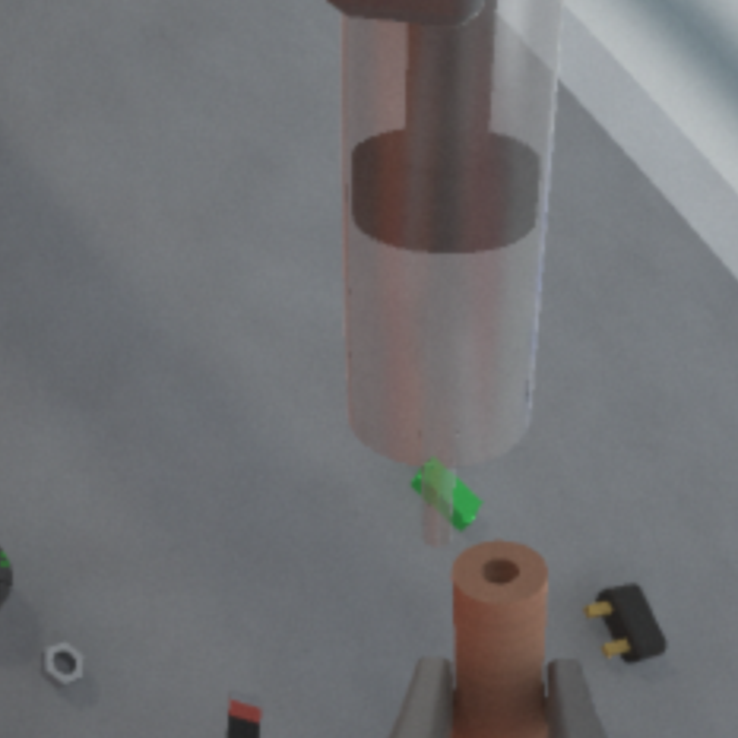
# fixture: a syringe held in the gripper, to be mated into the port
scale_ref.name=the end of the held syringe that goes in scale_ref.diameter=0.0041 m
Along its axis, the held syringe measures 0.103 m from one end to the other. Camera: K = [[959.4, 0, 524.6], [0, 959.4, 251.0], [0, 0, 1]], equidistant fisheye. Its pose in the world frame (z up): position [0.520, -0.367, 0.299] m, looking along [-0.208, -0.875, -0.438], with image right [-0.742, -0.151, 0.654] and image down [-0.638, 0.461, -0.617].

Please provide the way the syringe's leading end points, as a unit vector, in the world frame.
[-0.62, 0.05, -0.79]
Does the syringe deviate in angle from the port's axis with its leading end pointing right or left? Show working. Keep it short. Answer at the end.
Leading end at (436, 538)
50 mm back along its center line: (447, 133)
If it were straight, that would be at (425, 125)
The difference has a component of 22.0 px right
At about 10.56 px/mm, that's 22.0 / 10.56 = 2.1 mm
Its rear end leans asin(2.1 / 50) = 2° that way, so its leading end points left
Answer: left
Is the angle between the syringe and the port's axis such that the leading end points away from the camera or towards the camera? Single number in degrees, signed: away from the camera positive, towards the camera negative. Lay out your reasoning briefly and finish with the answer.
If it were straight, the syringe would be seen about 50° from end-on
It's seen about 47° from end-on
Its rear end leans 50 - 47 = 3° towards the camera, so its leading end points away from the camera
Answer: 3
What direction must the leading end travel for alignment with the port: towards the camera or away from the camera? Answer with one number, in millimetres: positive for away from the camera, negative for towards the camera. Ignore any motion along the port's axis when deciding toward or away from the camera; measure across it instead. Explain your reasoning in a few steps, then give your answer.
Leading end at (436, 538), port at (499, 571)
Gap along the axis ≈ 3.7 mm
Pushed straight in, it lands at (437, 561)
Its miss has a component of 10.9 px away from the camera
Scale that way ≈ 5.43 px/mm
Offset = 10.9 / 5.43 = 2.0 mm
Answer: -2.0
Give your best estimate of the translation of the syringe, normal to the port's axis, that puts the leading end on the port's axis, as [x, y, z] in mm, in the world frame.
[-5.8, 0.4, 5.1]
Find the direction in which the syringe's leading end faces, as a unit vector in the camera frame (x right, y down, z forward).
[-0.06, 0.90, 0.43]
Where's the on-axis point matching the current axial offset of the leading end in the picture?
(500, 548)
